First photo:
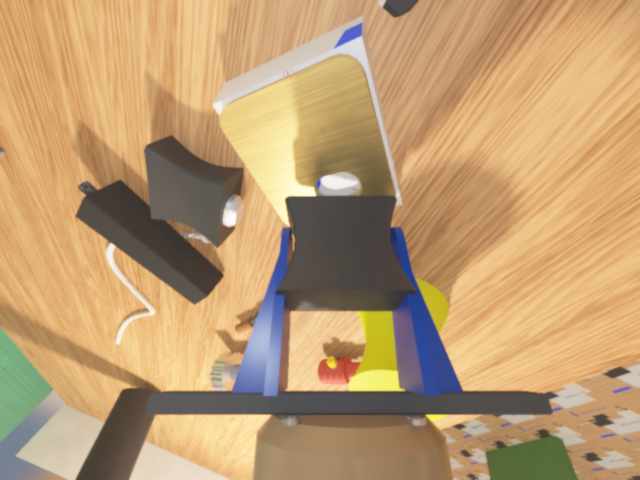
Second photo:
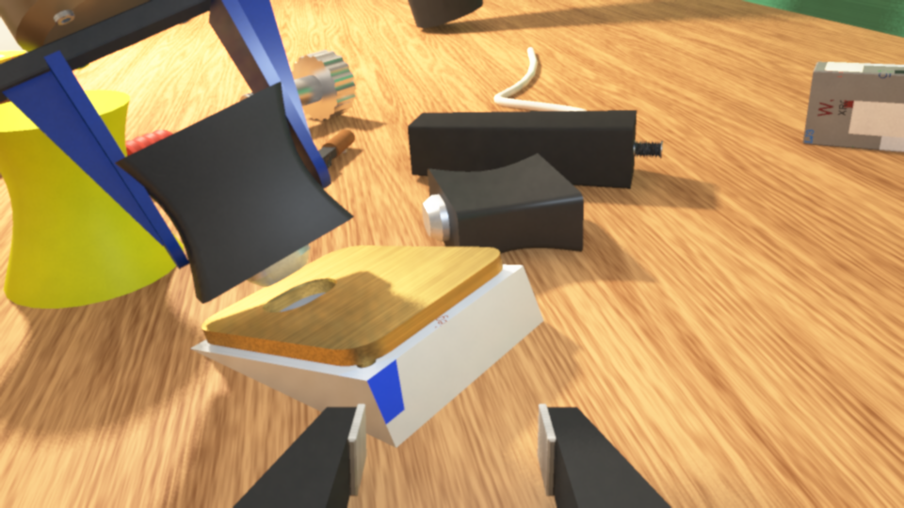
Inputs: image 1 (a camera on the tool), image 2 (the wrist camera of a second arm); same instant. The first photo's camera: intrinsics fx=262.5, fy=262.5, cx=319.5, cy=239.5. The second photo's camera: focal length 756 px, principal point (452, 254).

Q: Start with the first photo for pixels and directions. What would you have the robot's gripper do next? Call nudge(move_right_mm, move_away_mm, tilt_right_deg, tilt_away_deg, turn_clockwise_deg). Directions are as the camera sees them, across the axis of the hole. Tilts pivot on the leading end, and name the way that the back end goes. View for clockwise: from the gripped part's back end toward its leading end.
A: nudge(-2.1, -2.1, -11, -6, -24)
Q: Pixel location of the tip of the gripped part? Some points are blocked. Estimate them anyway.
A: (339, 202)
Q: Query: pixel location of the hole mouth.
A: (337, 189)
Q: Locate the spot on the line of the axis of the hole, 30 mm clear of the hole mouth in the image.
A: (328, 232)
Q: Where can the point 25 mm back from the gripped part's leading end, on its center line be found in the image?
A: (341, 245)
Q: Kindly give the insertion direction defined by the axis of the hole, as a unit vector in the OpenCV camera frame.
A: [0.18, -0.74, 0.65]
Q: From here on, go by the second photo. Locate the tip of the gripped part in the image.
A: (285, 274)
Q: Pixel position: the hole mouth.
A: (300, 294)
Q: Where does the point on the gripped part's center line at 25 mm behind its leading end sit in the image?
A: (243, 201)
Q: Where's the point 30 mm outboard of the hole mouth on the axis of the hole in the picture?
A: (269, 201)
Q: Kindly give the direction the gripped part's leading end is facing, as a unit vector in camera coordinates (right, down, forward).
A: [0.44, 0.86, 0.25]
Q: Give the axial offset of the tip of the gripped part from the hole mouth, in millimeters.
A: 6.9
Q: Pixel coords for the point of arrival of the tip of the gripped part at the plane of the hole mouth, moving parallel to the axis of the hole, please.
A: (292, 295)
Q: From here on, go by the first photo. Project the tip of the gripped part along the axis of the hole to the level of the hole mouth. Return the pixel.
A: (340, 193)
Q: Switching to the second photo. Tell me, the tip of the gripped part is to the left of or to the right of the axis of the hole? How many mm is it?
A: 2.3 mm left
